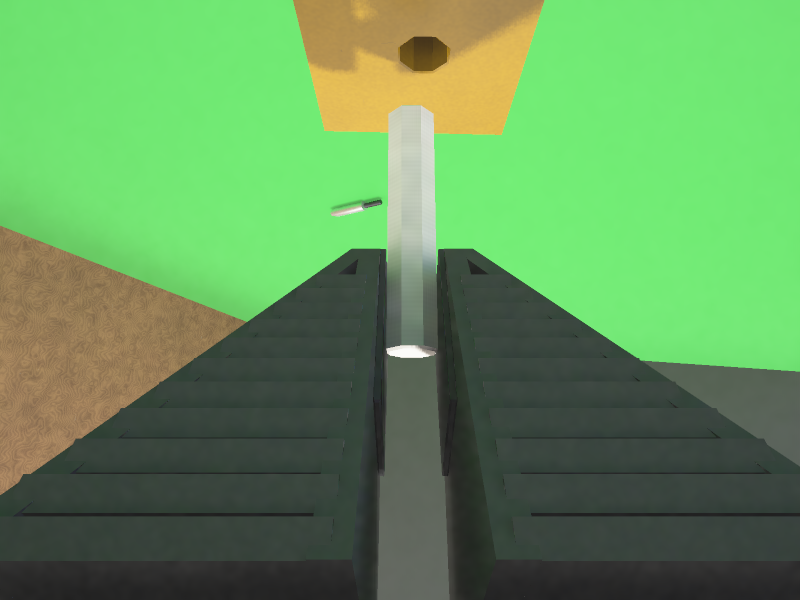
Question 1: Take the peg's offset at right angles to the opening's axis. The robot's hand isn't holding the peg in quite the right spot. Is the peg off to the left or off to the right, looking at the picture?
It's off to the left.

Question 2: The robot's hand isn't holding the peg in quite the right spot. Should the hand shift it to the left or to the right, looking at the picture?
It should shift it to the right.

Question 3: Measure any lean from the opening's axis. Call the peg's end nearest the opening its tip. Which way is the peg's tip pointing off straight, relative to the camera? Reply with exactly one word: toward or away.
away

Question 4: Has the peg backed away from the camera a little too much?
No

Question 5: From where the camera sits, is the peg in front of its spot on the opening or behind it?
in front
